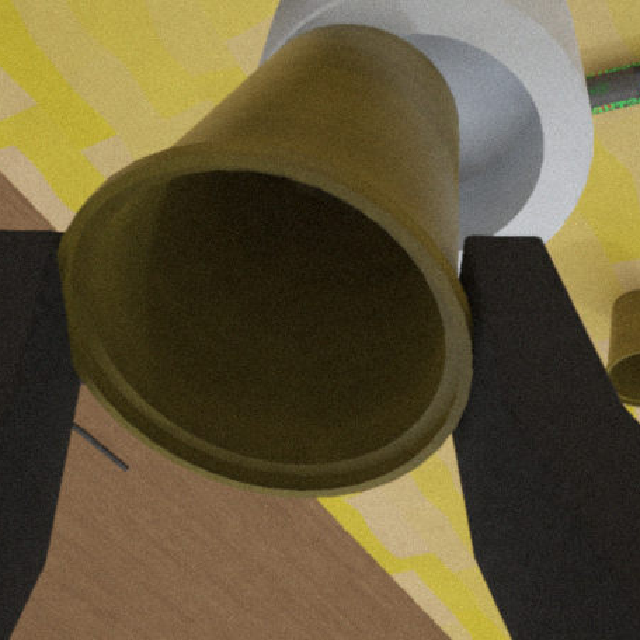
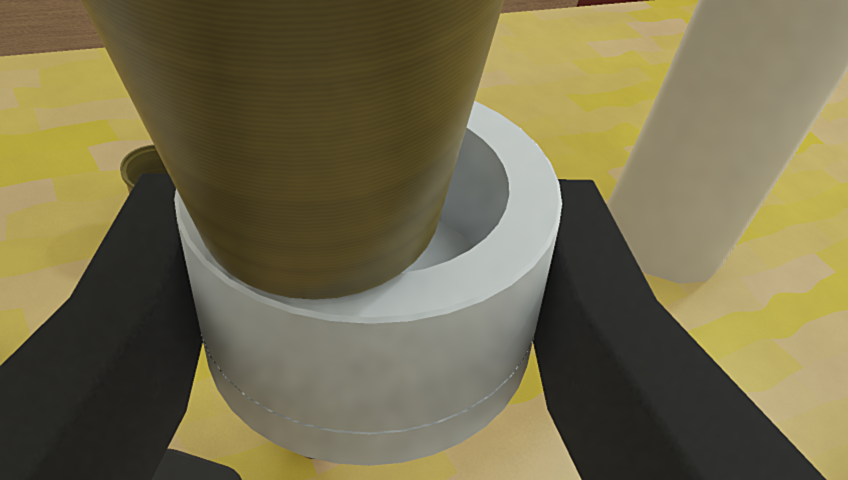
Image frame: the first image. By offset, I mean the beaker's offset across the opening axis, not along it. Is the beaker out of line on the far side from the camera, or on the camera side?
On the camera side, 4.4 mm.

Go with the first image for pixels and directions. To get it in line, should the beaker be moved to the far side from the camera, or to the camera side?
To the far side from the camera, 4.4 mm.

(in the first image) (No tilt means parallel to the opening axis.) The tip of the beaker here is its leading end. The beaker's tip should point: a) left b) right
a

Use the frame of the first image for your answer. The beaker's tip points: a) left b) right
b

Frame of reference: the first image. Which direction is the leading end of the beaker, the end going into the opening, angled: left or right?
right

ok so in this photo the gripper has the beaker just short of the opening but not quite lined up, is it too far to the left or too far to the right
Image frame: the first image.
too far to the left

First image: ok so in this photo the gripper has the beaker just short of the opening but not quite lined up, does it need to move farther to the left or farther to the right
farther to the right

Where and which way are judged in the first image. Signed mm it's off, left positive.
7.4 mm
